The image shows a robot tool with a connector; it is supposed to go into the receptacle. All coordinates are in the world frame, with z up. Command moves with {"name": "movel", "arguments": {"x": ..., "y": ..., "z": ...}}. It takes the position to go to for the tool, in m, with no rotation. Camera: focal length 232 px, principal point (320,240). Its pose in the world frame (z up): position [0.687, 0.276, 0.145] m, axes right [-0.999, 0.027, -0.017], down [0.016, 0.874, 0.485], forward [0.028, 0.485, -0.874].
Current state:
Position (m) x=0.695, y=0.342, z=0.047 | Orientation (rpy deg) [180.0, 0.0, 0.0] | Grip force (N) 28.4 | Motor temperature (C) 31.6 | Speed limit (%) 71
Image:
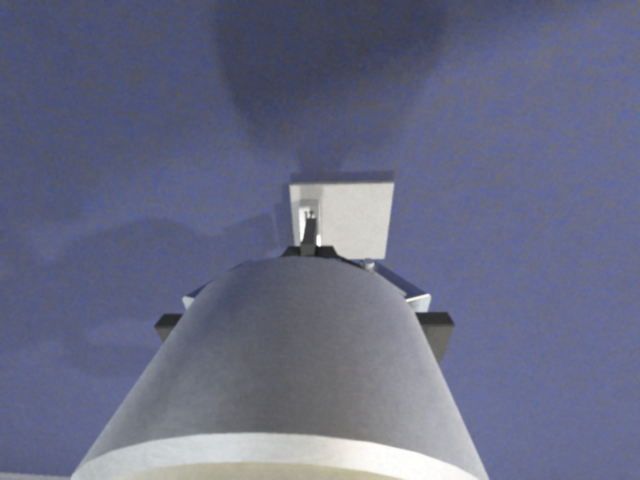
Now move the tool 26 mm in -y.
{"name": "movel", "arguments": {"x": 0.695, "y": 0.316, "z": 0.047}}

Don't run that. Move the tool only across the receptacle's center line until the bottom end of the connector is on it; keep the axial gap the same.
{"name": "movel", "arguments": {"x": 0.697, "y": 0.343, "z": 0.047}}
